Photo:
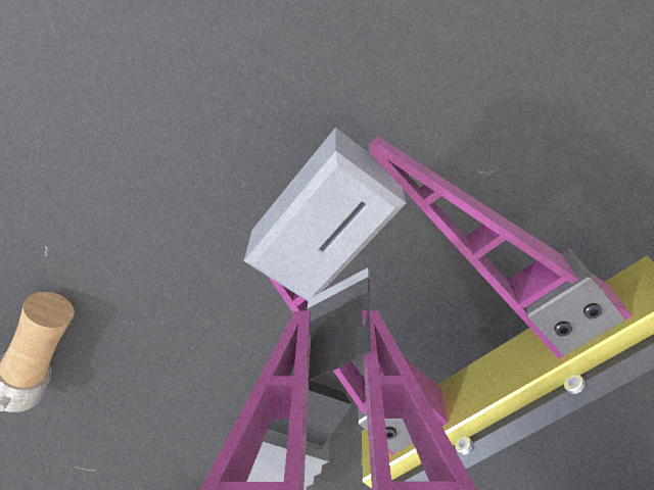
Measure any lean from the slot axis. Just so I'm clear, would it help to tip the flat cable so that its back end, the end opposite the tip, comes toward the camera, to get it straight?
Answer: No

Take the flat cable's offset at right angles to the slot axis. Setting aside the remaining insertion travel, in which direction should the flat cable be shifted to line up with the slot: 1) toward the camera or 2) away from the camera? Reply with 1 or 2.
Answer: 1

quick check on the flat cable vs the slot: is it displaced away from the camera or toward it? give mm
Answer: away from the camera, 8 mm

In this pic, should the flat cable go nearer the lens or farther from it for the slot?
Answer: Nearer

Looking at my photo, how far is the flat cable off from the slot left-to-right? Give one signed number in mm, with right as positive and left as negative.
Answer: -1 mm

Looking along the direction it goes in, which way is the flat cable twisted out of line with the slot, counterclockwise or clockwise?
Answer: It's twisted 19.4° clockwise out of line.

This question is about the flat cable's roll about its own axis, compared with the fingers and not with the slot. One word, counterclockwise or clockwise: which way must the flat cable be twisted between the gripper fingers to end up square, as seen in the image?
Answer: clockwise

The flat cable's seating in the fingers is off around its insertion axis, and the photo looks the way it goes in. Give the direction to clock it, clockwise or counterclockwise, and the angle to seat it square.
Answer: clockwise, 31.5°

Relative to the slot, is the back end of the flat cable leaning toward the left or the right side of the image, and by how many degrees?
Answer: Toward the left side, 3.0 degrees
